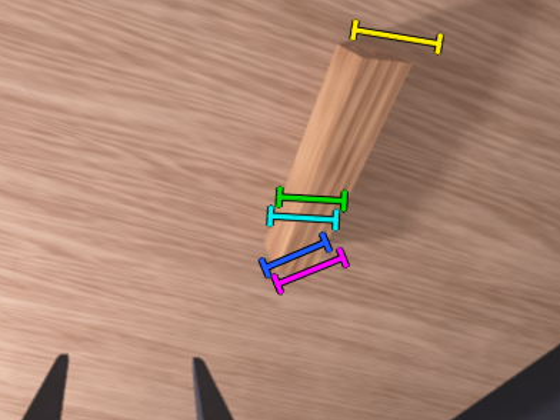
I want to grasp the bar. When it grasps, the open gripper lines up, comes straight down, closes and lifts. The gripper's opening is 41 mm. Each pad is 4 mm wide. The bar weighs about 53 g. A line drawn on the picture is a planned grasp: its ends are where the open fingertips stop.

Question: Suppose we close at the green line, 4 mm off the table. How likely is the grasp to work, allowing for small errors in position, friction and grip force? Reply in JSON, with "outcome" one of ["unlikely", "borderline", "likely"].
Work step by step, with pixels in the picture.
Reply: Open fingertips: (279, 197) and (344, 200)
Way in: clear.
The fingers overlap it by 26 mm from their tips.
Width at the pads: 23 mm
Once gripped, the pads press on it head-on.
Weight: about 53 g
Center of mass: (322, 172), 24 mm horizontally from the middle of where it's gripped
The pads can hold that.
Answer: {"outcome": "likely"}
